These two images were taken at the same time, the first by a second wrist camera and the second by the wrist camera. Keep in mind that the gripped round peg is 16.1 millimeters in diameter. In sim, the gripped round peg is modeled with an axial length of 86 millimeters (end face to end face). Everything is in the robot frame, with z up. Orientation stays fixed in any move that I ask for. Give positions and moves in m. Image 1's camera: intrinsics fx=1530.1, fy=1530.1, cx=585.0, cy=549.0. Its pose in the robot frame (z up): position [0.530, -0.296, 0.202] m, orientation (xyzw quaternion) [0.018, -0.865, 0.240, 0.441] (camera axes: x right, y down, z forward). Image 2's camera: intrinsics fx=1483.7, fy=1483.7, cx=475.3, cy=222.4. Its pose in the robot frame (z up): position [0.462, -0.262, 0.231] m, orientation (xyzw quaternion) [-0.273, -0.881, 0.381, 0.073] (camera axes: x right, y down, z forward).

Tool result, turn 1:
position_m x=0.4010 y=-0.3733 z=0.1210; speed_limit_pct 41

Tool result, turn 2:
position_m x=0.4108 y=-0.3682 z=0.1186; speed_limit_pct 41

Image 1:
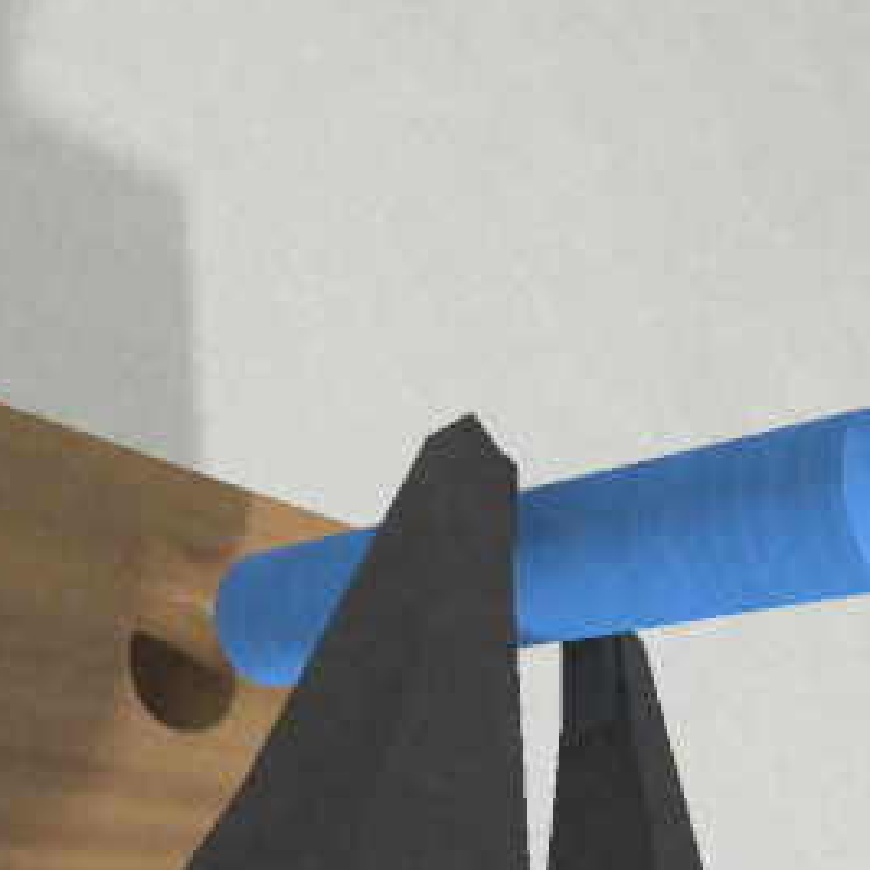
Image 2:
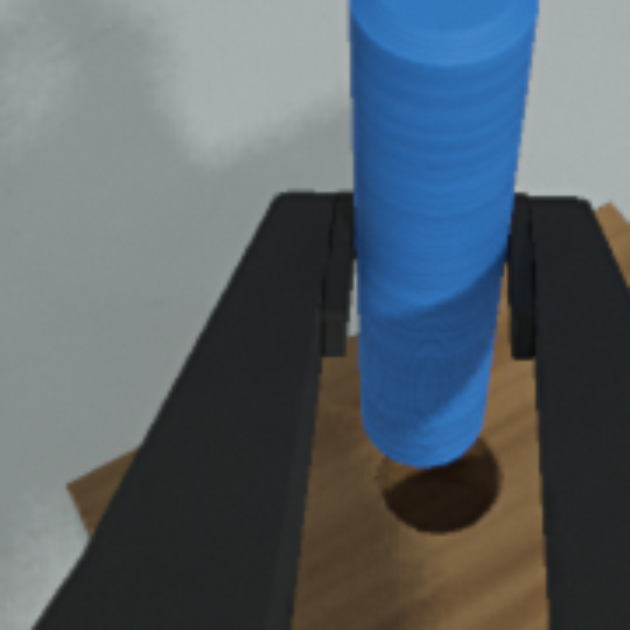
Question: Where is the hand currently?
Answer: x=0.4108 y=-0.3682 z=0.1186
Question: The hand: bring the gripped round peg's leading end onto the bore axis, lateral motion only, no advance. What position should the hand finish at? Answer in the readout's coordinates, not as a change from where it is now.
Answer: x=0.4096 y=-0.3657 z=0.1181
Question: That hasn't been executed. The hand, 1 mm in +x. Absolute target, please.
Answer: x=0.4118 y=-0.3682 z=0.1186
